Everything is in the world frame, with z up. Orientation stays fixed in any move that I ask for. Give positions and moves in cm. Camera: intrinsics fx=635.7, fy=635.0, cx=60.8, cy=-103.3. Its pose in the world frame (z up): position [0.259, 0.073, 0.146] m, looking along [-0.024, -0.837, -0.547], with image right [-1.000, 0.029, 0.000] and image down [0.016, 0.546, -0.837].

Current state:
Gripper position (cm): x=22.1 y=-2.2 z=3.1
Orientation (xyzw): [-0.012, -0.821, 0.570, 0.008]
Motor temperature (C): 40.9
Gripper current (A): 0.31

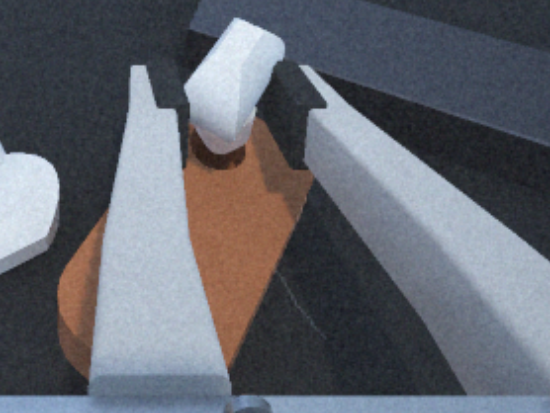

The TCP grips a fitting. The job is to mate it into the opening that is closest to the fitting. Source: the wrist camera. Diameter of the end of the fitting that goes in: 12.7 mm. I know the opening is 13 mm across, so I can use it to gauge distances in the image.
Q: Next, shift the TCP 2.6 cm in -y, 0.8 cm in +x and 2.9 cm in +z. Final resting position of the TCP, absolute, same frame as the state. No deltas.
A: x=22.9 y=-4.8 z=6.0
